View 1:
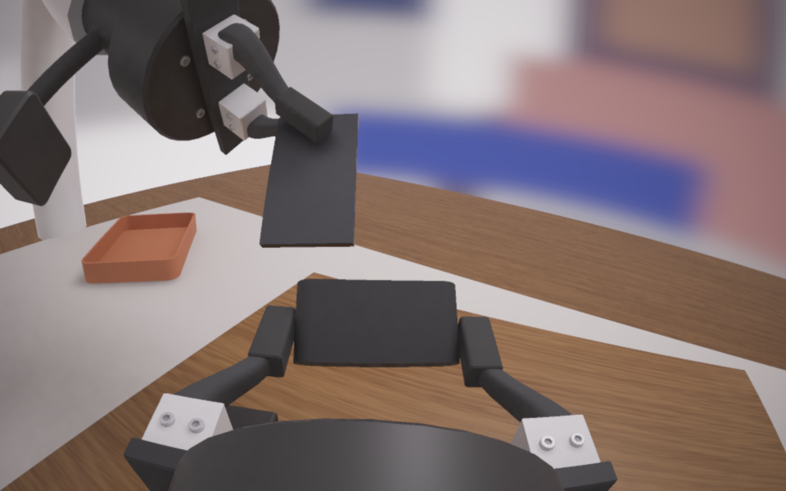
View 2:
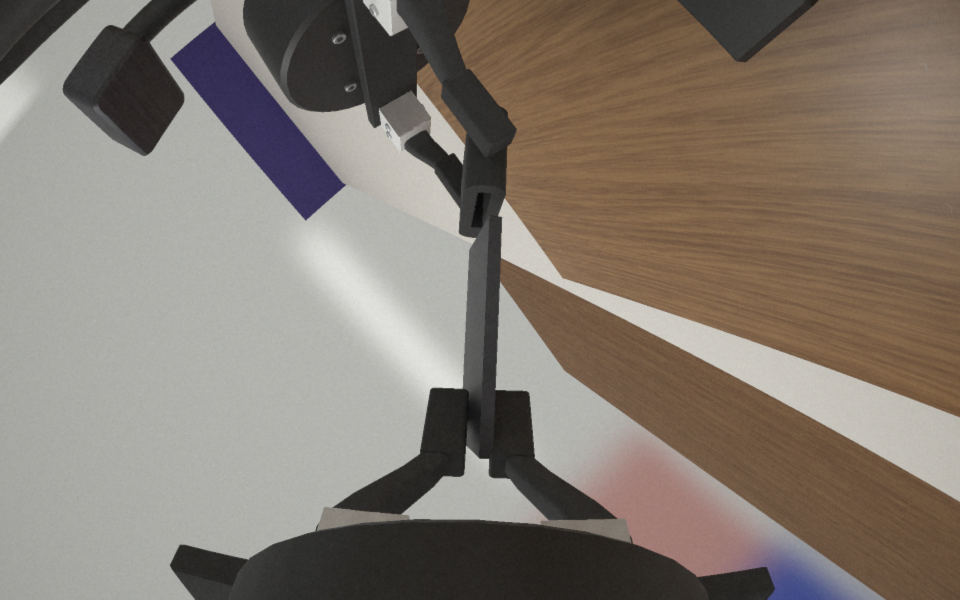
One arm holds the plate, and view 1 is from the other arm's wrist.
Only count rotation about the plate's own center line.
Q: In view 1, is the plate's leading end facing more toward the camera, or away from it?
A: Toward

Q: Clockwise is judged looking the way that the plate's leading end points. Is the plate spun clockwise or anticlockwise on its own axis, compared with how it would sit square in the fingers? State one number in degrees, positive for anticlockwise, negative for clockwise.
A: -10

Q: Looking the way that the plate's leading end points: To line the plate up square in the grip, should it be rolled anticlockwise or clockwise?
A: Anticlockwise

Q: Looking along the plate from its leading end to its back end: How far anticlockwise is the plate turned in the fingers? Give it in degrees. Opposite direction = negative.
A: 10

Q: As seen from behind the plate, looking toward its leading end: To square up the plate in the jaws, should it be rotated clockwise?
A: No
